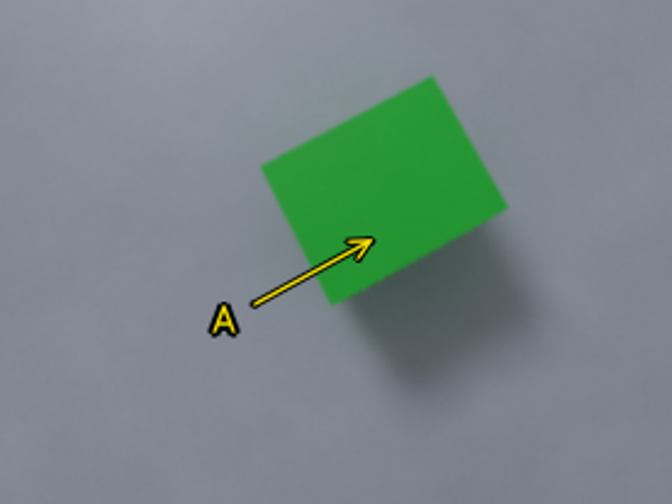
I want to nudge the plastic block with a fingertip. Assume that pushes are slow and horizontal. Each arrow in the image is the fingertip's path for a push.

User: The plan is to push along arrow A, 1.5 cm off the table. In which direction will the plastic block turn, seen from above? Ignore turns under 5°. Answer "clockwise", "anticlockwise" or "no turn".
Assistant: anticlockwise
